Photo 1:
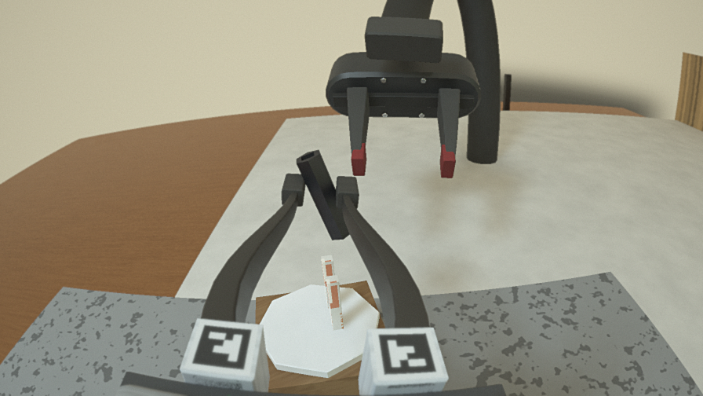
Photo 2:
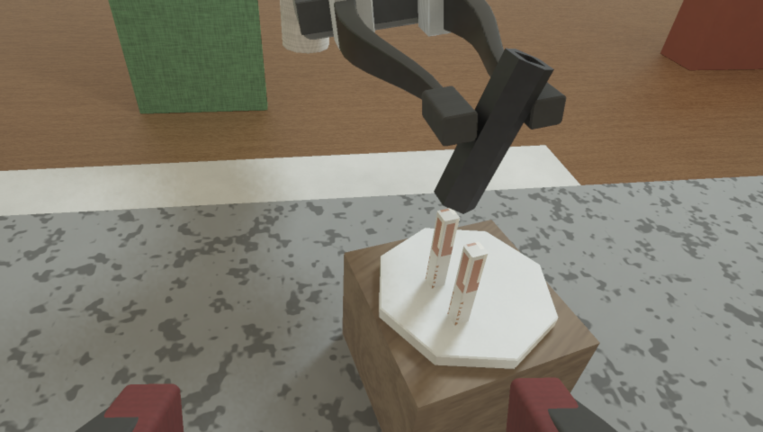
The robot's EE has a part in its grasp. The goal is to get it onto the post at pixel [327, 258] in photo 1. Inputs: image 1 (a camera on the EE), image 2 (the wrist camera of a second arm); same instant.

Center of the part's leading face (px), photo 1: (341,233)
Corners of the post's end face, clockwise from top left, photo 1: (320,256), (331,254), (333,260), (322,262)
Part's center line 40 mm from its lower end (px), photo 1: (313,169)
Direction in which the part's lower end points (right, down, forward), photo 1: [0.34, 0.83, 0.43]
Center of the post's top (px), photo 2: (475,249)
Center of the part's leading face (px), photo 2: (453,200)
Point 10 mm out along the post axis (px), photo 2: (481,226)
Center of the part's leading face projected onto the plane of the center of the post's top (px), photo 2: (444,244)
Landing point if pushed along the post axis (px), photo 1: (344,261)
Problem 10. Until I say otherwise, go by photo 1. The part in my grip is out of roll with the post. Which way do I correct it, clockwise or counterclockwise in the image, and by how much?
Counterclockwise, by 3.2°.
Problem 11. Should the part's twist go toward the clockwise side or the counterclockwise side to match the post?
counterclockwise
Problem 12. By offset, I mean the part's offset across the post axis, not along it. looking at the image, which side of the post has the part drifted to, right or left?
right
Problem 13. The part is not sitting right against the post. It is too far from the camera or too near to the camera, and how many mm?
Too near to the camera, by 4.3 mm.
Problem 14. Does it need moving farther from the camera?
Yes.
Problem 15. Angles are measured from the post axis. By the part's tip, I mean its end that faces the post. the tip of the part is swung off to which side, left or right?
right
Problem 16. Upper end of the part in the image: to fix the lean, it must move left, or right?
right
